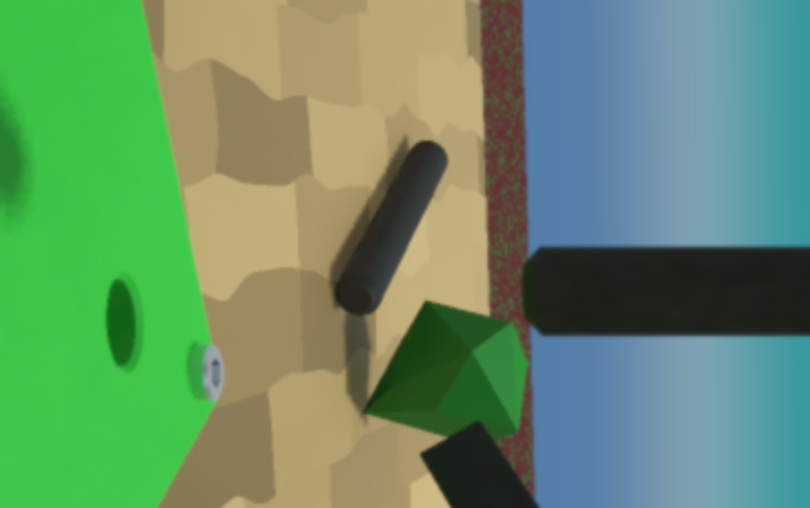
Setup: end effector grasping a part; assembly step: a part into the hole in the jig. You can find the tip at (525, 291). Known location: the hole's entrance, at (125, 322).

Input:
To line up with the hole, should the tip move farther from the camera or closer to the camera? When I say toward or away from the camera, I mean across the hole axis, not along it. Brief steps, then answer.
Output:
Tip at (525, 291), hole at (125, 322)
Gap along the axis ≈ 40.1 mm
Pushed straight in, it lands at (91, 291)
Its miss has a component of 32.7 px closer to the camera
Scale that way ≈ 4.1 px/mm
Offset = 32.7 / 4.1 = 8.0 mm
Final answer: farther
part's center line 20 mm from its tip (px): (742, 291)
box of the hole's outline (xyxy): [108, 278, 141, 366]
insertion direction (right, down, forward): [-1.00, 0.00, 0.00]
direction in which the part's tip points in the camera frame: [-1.00, 0.00, 0.00]
